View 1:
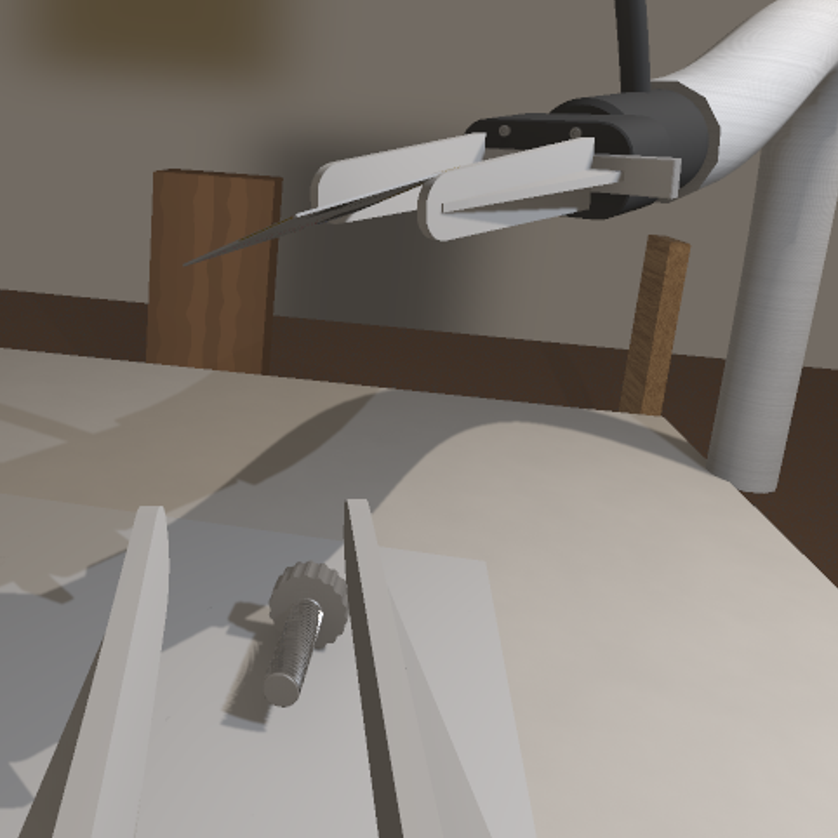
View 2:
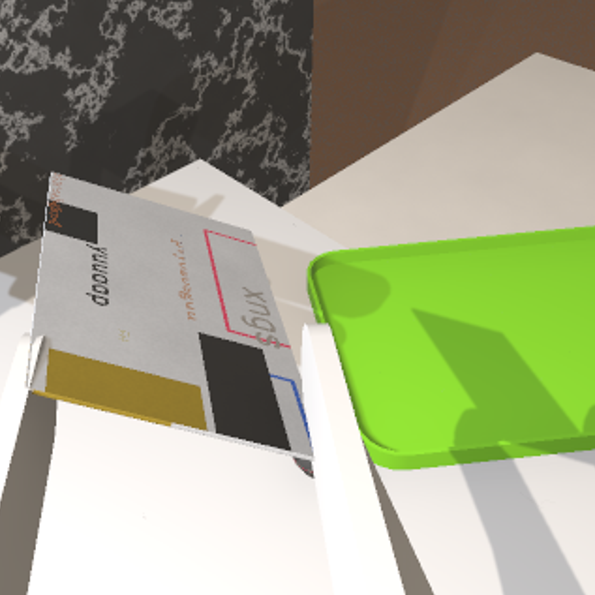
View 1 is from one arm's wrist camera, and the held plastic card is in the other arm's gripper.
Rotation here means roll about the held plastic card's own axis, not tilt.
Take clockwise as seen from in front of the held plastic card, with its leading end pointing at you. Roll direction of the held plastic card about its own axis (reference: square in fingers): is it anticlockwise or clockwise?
anticlockwise
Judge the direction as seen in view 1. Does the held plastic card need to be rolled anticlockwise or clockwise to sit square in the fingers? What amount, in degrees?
22.6 degrees clockwise
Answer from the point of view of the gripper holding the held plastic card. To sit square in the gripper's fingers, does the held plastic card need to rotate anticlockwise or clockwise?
anticlockwise
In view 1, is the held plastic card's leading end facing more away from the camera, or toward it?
toward
